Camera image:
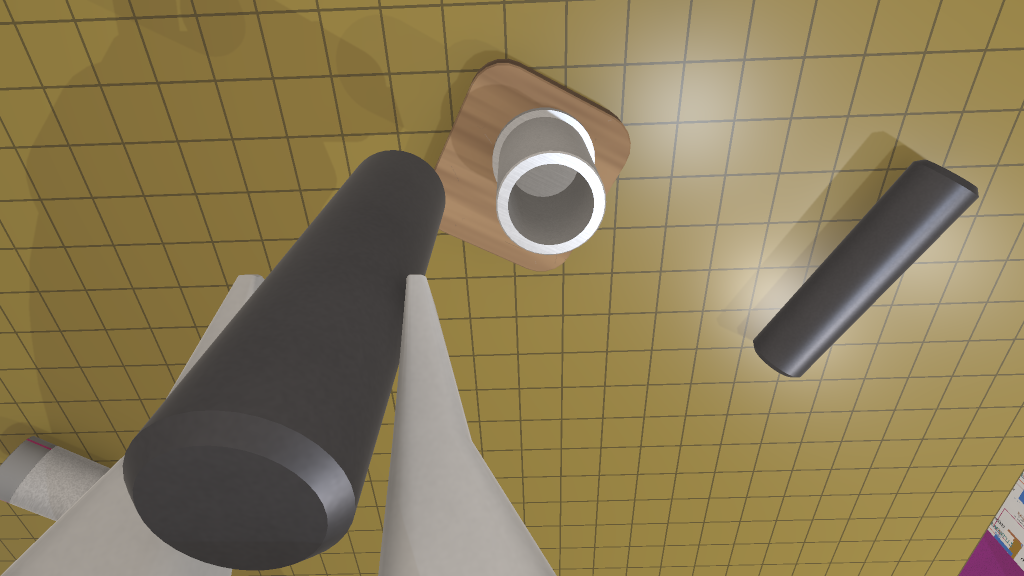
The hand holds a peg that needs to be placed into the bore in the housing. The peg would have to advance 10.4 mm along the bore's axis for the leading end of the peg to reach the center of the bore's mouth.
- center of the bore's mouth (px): [551, 206]
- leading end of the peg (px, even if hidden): [399, 194]
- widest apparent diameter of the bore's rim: 86 px
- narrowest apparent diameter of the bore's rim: 80 px
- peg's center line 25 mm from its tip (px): [375, 240]
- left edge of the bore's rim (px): [508, 199]
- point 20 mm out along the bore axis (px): [556, 239]
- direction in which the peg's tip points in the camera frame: [0.00, -0.50, 0.87]
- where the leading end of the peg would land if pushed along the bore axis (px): [407, 179]
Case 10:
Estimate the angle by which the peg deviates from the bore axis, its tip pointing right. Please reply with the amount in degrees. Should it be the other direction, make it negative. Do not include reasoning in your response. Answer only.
0.0
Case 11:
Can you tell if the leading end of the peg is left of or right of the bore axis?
left
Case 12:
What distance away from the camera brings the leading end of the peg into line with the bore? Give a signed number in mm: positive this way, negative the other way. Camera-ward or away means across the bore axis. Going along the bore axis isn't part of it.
0.8
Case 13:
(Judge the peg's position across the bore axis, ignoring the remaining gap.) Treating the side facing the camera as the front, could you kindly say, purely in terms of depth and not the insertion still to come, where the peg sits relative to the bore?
In front of it
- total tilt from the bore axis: 0.0 deg
